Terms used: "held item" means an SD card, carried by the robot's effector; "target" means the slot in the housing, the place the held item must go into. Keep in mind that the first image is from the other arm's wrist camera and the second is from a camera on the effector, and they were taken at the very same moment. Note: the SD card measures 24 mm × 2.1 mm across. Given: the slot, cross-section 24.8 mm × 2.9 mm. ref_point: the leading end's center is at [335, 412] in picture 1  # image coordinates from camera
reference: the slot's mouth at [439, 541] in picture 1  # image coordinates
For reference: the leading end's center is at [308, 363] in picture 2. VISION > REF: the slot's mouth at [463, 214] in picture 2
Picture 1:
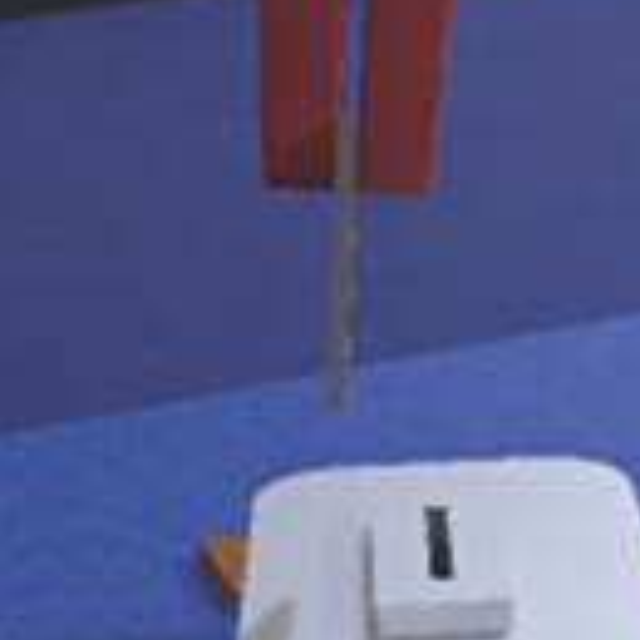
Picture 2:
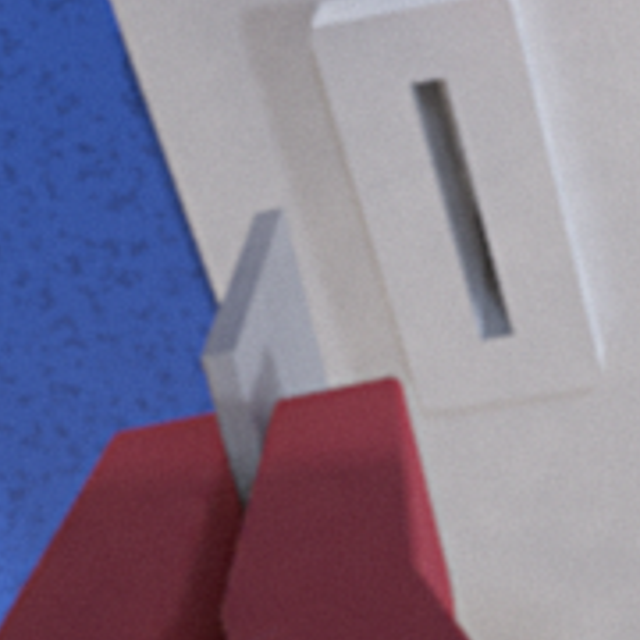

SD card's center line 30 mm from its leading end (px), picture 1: [348, 147]
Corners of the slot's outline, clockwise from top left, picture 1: [423, 507], [447, 505], [455, 579], [430, 581]
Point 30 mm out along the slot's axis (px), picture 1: [428, 290]
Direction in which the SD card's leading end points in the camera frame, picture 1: [-0.05, 1.00, 0.01]
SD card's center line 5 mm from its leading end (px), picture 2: [303, 386]
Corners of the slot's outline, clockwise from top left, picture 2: [408, 83], [445, 76], [515, 335], [480, 341]
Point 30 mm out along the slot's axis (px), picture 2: [447, 460]
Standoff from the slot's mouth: 0.0163 m
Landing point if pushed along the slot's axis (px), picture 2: [328, 238]
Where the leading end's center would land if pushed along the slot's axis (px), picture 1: [343, 547]
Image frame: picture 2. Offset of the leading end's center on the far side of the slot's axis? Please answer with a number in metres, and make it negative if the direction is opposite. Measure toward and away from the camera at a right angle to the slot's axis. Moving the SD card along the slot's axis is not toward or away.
0.0037
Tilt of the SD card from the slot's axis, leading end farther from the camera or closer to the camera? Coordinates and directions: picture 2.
Farther
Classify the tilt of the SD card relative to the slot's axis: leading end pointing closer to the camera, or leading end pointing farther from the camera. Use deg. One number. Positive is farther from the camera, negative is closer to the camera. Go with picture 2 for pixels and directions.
18
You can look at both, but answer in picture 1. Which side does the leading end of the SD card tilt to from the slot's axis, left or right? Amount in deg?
Left, 6°
